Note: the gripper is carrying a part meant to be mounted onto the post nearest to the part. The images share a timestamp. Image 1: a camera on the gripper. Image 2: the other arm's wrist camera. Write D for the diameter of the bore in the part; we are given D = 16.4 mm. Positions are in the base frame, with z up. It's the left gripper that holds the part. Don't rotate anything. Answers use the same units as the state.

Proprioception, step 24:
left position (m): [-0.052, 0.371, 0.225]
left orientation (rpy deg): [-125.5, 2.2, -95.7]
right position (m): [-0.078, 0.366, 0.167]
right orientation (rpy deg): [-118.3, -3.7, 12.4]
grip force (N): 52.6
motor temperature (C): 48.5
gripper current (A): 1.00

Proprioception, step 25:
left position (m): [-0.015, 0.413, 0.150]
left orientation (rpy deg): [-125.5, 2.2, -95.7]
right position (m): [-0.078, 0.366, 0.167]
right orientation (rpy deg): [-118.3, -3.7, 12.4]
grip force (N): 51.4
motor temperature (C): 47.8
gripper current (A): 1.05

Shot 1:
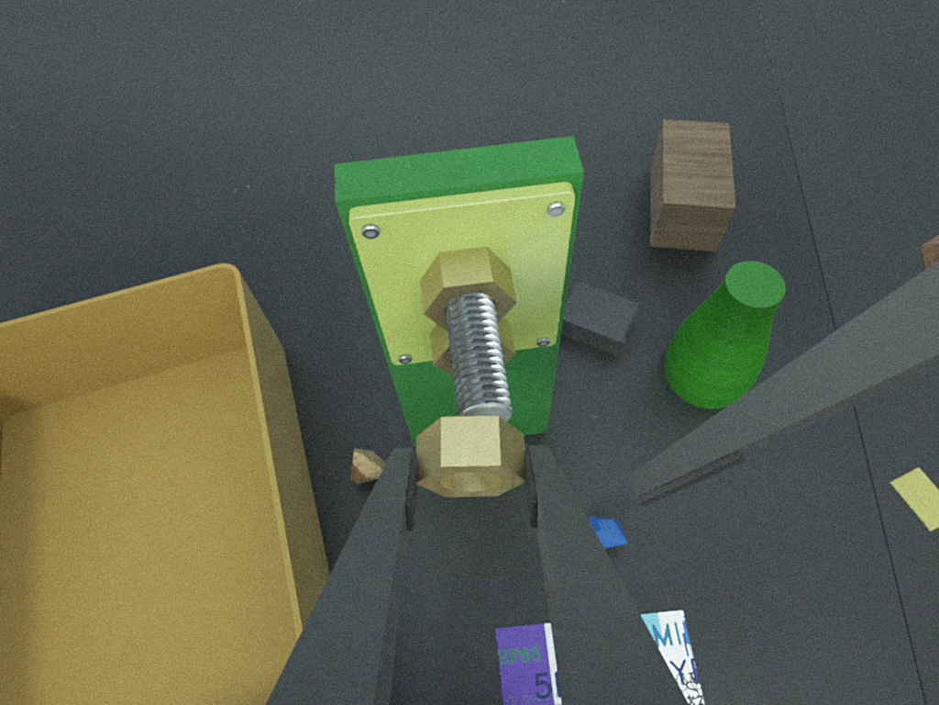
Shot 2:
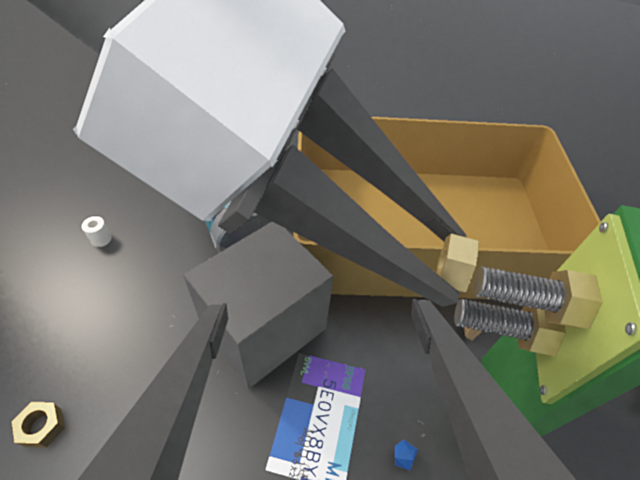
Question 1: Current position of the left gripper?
[-0.015, 0.413, 0.150]

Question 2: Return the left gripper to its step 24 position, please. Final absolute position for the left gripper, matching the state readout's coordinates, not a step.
[-0.052, 0.371, 0.225]
